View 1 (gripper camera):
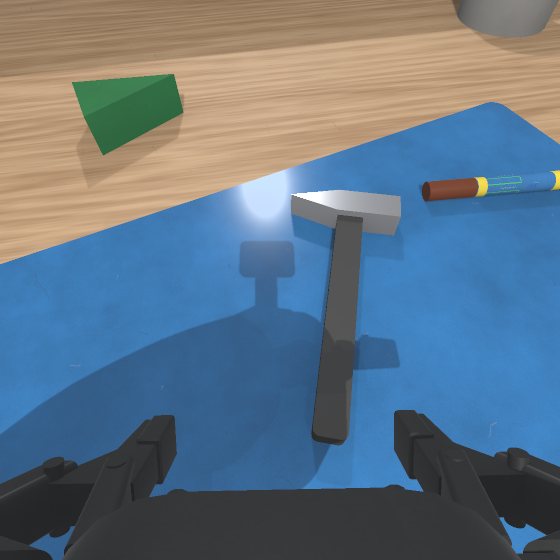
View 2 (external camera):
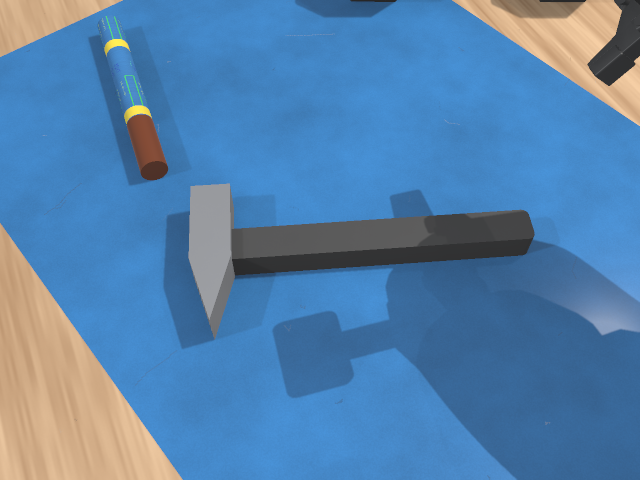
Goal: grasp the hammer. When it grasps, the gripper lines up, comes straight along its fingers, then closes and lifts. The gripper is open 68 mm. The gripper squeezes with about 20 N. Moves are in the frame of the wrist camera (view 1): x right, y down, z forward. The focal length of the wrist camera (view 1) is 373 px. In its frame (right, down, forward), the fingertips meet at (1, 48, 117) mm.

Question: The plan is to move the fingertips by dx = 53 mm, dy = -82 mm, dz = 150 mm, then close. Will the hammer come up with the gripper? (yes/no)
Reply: no

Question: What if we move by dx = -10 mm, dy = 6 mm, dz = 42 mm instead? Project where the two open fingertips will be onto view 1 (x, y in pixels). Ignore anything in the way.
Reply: (181, 408) and (340, 405)

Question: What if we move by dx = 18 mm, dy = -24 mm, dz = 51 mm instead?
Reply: (247, 335) and (398, 332)

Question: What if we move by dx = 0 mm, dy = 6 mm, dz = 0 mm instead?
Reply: (176, 453) and (393, 448)

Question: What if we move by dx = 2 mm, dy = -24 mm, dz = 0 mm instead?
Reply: (182, 359) and (399, 354)

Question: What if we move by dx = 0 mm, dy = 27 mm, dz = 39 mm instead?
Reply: (202, 461) and (364, 457)

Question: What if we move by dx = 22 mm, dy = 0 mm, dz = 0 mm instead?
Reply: (247, 435) and (465, 430)
